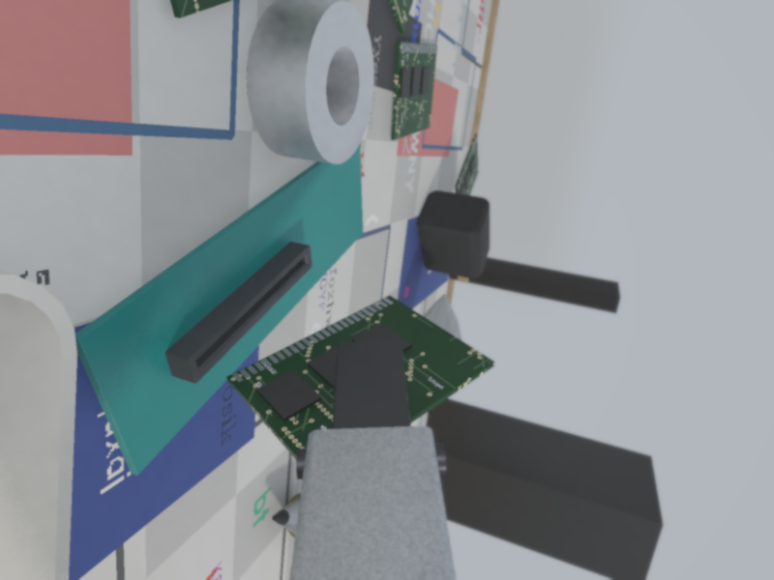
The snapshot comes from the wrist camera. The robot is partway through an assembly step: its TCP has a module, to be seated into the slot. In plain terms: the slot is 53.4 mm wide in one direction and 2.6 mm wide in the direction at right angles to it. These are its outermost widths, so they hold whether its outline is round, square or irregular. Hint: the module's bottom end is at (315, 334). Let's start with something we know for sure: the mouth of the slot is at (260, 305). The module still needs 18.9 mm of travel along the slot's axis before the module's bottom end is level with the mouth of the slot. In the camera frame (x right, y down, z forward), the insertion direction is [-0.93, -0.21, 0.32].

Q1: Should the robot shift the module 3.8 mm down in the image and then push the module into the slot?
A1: No. That move goes the wrong way. Tilt the module's rear end 17° up in the image and 22° away from the camera, pivoting on its leading end. Shift the module 3.8 mm up in the image. Then push it straight in.
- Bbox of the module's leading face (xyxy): [228, 295, 387, 380]
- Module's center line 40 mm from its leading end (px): (416, 416)
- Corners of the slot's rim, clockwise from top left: (198, 361), (306, 256), (307, 263), (200, 368)
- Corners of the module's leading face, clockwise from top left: (228, 375), (387, 295), (387, 300), (229, 380)
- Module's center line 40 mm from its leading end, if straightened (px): (458, 372)
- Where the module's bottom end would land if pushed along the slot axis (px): (256, 318)
